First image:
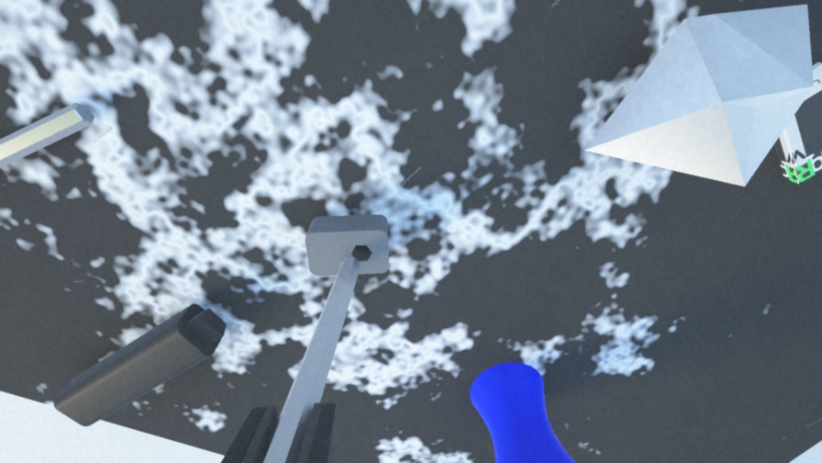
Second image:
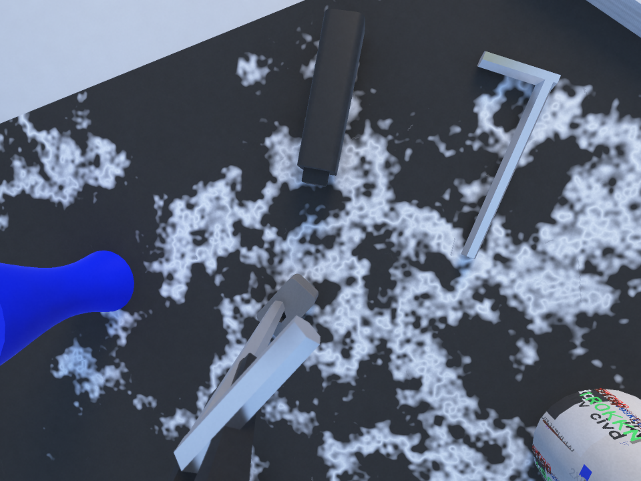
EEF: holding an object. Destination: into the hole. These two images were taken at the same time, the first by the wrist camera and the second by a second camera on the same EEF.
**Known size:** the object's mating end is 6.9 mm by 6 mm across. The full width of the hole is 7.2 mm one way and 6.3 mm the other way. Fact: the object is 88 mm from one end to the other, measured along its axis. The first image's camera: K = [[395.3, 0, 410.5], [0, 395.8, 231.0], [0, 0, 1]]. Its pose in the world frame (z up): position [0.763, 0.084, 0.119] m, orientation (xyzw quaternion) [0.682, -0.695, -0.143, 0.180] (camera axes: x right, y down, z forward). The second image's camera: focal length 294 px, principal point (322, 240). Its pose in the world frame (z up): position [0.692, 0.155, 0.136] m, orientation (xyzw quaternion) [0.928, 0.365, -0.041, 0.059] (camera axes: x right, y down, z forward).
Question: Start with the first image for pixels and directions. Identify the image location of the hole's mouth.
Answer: (361, 253)
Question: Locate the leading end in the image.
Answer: (350, 265)
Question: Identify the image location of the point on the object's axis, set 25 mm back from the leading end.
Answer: (336, 305)
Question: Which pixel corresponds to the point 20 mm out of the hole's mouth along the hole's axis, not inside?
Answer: (357, 286)
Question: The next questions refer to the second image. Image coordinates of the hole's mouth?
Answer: (279, 315)
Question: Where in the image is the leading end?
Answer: (278, 306)
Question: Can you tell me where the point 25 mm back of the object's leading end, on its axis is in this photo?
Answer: (267, 326)
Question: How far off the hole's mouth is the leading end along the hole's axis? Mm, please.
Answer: 2.2 mm
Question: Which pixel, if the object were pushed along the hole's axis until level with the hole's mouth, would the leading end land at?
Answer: (279, 305)
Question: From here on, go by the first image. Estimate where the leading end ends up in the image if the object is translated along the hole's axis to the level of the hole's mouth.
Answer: (351, 261)
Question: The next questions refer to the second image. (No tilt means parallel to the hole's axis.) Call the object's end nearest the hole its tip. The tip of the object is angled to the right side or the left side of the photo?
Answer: It is angled to the left side.
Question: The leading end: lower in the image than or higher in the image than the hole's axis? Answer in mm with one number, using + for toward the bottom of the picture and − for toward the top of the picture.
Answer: -4.9
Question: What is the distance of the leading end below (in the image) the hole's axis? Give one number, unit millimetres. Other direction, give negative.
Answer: -4.9
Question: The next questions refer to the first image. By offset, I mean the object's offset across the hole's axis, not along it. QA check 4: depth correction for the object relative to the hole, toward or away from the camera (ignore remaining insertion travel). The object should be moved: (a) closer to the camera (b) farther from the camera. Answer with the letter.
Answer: a
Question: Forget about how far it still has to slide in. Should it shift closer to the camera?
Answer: Yes
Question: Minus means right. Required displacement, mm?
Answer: -3.1 mm
